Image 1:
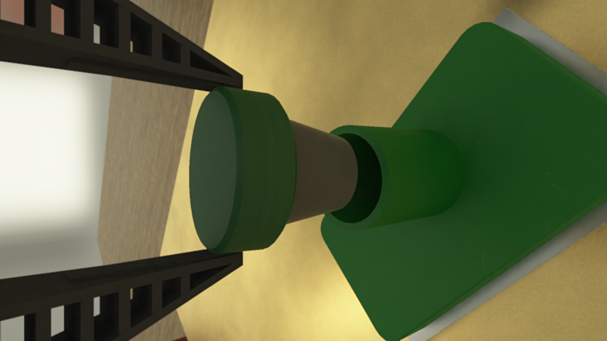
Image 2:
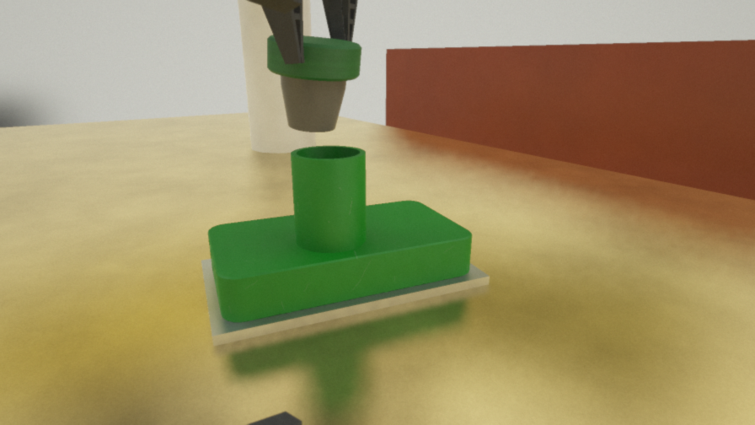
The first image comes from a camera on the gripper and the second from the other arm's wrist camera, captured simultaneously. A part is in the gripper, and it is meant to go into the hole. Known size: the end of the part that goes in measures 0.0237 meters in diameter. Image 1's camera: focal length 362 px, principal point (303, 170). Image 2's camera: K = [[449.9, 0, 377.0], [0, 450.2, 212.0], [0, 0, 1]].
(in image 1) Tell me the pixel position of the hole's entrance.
(346, 178)

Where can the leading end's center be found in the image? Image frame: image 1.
(334, 173)

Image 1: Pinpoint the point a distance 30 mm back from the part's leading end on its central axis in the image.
(213, 169)

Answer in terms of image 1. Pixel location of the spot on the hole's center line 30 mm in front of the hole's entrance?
(250, 184)

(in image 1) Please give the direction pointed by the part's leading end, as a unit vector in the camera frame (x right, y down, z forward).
[0.85, 0.03, 0.52]

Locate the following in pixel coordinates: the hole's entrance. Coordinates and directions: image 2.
(328, 152)

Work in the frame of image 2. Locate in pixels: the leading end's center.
(311, 126)

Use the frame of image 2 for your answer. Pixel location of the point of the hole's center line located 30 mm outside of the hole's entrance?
(325, 71)

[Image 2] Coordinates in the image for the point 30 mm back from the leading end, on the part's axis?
(315, 42)

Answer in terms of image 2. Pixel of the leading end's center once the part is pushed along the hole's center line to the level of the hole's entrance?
(313, 152)

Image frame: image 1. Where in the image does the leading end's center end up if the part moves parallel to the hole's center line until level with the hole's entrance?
(362, 171)

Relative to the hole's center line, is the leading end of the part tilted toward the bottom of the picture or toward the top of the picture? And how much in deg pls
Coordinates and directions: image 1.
Down, 4°

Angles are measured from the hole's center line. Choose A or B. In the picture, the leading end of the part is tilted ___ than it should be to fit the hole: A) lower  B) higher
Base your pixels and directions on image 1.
A

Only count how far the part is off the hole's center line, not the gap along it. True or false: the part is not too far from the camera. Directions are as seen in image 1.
True

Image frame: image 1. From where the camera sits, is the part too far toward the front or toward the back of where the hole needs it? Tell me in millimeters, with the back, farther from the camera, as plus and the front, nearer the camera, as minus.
-6 mm

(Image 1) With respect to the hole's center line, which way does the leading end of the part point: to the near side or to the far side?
Near side

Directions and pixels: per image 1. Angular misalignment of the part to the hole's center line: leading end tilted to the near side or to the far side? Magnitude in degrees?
Near side, 7°

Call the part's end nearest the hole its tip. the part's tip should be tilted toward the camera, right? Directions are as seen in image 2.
yes

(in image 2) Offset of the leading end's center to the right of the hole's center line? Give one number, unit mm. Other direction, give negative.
-6
